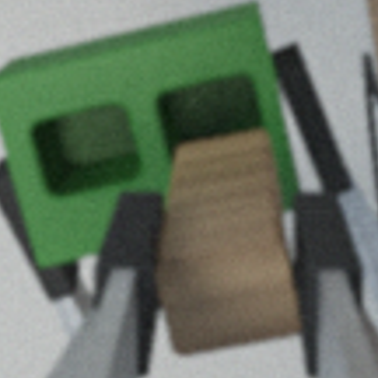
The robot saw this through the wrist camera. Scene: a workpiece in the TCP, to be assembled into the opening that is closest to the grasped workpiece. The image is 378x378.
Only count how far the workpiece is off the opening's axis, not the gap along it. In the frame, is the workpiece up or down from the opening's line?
It's down from the line in the frame.

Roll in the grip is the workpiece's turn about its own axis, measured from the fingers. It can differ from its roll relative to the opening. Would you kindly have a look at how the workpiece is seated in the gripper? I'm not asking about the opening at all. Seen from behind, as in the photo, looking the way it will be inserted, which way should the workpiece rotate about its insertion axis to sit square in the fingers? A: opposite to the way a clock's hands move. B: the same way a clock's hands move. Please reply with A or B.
B

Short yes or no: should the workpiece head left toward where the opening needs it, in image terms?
Yes

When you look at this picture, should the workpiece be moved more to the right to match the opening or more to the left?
left
